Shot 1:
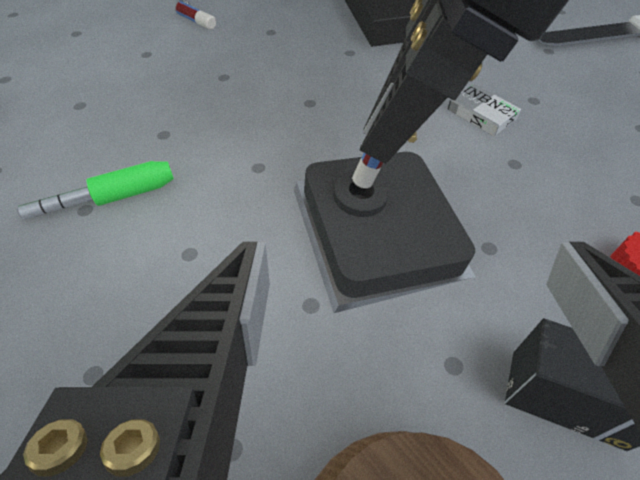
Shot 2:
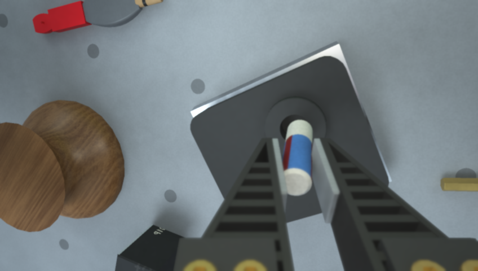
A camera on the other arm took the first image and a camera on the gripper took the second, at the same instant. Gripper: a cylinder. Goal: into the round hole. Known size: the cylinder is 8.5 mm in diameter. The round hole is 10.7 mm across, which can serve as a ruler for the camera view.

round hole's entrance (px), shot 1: [361, 189]
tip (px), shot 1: [361, 181]
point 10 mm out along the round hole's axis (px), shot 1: [365, 171]
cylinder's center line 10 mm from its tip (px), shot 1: [370, 164]
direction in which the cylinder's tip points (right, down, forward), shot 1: [-0.27, 0.58, 0.77]
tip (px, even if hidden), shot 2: [299, 130]
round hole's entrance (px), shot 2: [294, 129]
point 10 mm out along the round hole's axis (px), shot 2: [293, 137]
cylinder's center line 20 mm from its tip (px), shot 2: [297, 159]
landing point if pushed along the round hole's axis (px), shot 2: [300, 128]
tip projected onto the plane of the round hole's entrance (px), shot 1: [360, 186]

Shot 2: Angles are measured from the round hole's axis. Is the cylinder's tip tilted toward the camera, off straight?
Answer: Yes.

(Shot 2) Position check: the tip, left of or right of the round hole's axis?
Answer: right
